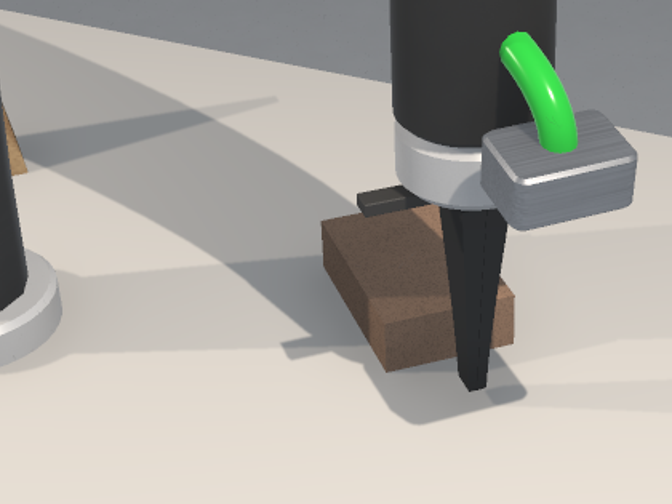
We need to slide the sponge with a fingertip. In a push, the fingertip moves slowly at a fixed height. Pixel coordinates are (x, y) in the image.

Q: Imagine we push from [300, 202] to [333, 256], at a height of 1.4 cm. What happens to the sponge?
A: It slides, and turns counterclockwise by about 10° (seen from above).

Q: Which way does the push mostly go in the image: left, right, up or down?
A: down
